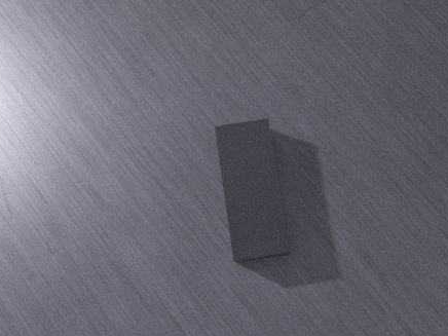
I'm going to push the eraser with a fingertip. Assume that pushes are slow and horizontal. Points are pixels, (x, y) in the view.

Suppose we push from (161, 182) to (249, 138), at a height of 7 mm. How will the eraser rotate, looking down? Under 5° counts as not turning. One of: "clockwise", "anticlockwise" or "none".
clockwise
